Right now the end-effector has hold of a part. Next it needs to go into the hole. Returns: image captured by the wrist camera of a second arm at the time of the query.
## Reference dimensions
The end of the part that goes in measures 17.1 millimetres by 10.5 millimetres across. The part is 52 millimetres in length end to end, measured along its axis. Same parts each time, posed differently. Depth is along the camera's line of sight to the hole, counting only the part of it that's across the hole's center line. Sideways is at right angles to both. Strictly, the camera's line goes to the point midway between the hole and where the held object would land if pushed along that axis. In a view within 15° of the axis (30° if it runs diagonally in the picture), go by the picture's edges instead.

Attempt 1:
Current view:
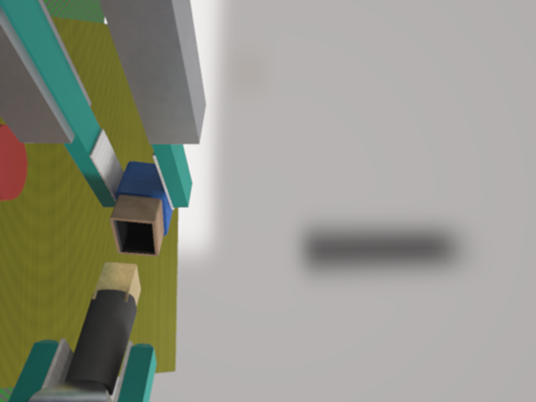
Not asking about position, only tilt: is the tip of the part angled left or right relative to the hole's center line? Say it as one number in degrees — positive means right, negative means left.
0.0
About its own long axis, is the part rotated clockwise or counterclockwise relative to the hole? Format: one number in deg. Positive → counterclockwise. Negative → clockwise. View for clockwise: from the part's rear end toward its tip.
0.0
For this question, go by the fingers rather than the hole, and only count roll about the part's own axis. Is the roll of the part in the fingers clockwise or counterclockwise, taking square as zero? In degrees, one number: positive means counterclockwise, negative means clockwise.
0.0
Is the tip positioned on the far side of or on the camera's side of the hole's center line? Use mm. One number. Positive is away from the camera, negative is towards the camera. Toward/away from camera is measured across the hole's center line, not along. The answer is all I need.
0
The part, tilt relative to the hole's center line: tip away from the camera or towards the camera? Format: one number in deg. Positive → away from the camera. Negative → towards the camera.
0.0
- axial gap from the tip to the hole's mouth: 17 mm

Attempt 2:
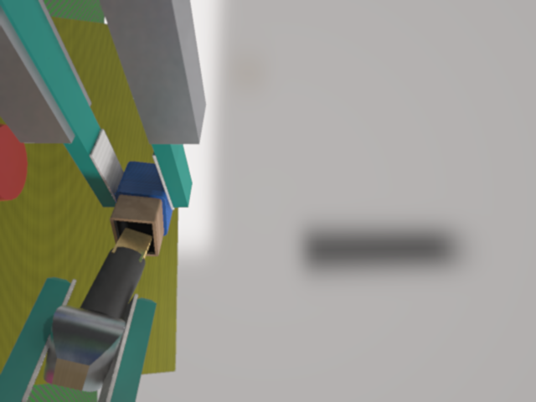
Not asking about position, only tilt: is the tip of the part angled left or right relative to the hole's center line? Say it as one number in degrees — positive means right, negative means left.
6.9
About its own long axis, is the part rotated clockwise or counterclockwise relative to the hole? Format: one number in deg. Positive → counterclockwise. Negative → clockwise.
-14.7
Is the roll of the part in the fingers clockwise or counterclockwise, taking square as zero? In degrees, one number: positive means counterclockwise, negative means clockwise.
6.1
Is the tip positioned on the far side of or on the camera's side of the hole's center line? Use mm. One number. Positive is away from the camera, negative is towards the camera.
2
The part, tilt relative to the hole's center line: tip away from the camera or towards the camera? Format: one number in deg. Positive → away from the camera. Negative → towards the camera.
10.6
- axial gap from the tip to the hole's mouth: 2 mm

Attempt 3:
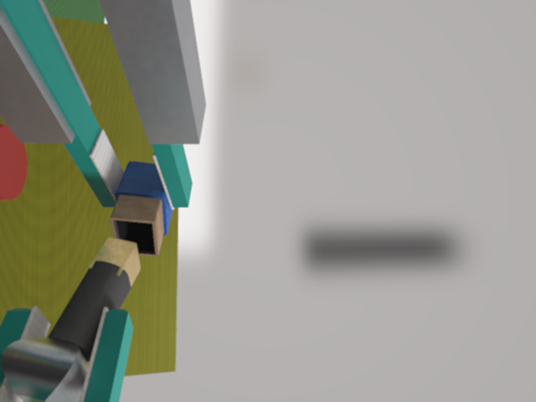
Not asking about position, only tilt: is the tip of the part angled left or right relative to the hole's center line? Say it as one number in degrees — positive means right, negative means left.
10.8
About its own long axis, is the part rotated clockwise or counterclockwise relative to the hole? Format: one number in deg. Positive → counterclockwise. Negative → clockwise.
0.0
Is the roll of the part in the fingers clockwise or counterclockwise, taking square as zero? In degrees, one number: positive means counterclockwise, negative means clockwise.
0.0
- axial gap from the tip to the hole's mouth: 7 mm

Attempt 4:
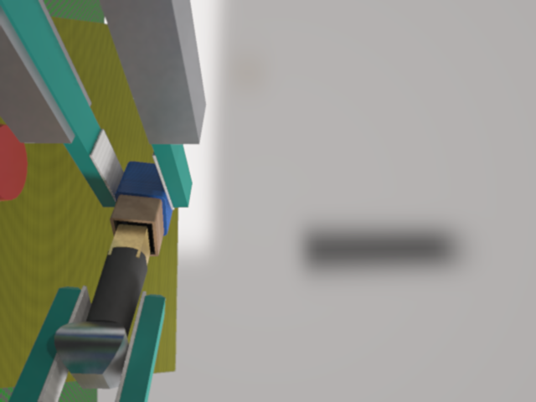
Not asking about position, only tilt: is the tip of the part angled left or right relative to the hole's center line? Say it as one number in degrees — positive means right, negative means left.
0.0
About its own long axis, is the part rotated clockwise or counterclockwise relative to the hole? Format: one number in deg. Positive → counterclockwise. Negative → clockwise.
0.0
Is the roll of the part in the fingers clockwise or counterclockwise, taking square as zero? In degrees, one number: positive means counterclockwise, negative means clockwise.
3.7
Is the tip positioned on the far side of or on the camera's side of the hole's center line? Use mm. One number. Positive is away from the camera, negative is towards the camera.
0
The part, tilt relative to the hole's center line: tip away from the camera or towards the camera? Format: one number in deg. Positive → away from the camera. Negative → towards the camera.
0.0
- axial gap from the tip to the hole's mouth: 0 mm

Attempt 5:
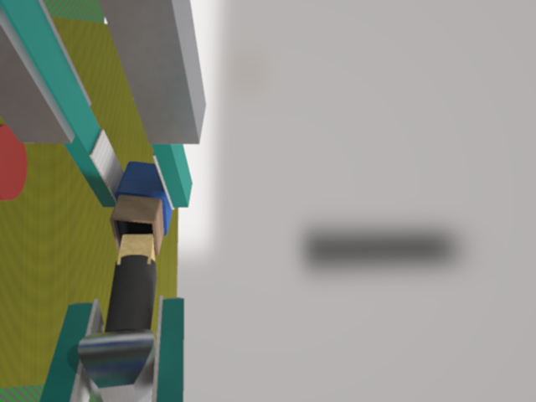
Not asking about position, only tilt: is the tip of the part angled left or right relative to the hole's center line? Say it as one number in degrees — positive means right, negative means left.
-5.7
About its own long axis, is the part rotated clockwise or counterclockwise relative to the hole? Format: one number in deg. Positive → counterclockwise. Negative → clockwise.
0.0
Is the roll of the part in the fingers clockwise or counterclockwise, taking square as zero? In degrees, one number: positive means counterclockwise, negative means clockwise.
0.0
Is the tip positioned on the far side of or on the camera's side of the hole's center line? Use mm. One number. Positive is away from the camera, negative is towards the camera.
-4
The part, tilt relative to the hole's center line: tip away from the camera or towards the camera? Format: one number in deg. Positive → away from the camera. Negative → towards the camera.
8.3
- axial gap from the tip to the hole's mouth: 7 mm

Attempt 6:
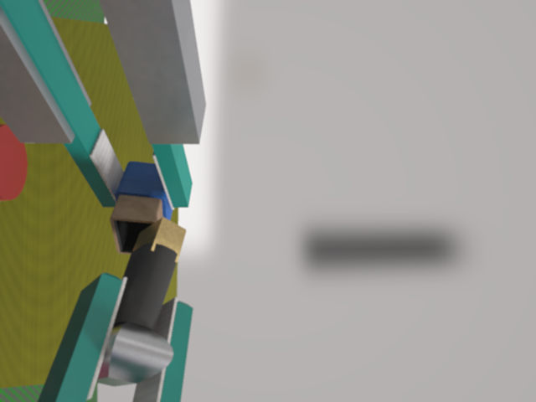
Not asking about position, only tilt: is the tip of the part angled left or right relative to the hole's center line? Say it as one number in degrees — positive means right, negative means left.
4.2
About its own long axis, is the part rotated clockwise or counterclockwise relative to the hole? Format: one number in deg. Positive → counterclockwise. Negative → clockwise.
-35.2
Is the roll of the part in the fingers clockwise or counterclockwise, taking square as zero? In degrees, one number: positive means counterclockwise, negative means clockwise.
0.1
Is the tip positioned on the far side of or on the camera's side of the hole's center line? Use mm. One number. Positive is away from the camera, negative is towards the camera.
-11
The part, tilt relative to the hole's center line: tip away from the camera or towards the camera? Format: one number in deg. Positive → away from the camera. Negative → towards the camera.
-7.8
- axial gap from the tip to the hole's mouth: 1 mm
